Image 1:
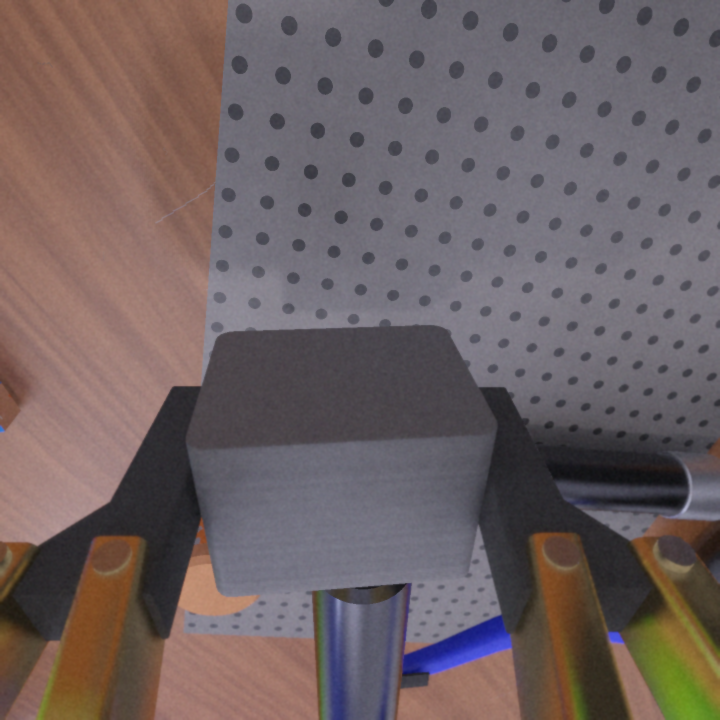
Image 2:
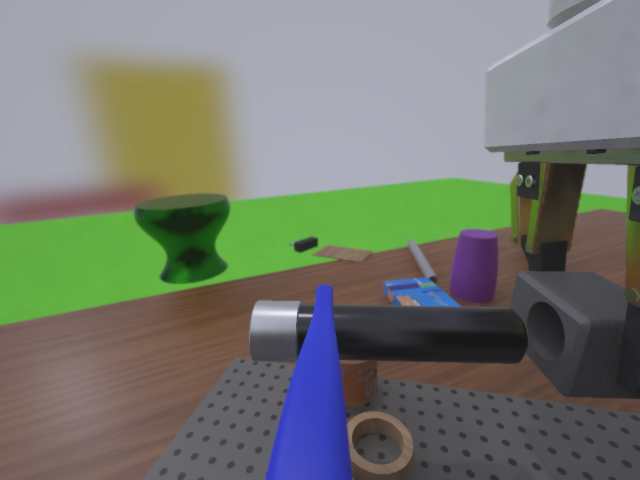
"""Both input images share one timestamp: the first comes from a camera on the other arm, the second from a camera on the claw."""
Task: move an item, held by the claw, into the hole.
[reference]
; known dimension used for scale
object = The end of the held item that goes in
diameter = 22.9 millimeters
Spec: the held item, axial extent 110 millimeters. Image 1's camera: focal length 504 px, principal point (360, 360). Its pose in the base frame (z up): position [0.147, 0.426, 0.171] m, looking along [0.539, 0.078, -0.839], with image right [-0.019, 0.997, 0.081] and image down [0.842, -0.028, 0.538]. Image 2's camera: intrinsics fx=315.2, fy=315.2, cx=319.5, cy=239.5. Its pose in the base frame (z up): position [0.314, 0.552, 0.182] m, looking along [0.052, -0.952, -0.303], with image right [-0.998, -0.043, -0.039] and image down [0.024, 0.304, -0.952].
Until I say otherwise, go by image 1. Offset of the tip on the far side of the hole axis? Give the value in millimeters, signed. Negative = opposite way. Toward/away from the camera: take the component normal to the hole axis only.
3
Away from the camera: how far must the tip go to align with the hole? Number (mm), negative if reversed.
-3
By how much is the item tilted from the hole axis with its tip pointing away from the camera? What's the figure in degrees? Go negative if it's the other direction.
0
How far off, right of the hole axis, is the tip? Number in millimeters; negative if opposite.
-1
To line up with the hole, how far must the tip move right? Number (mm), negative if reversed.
1
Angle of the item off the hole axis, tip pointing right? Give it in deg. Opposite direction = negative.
0
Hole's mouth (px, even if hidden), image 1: (365, 523)
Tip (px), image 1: (362, 550)
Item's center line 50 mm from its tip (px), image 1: (358, 674)
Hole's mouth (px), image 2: (544, 330)
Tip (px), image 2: (514, 334)
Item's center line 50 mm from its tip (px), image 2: (394, 332)
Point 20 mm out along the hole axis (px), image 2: (495, 329)
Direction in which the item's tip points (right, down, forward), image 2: [1.00, 0.01, -0.04]
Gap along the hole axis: 12 mm
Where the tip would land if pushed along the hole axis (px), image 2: (542, 335)
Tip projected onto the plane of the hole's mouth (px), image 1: (363, 513)
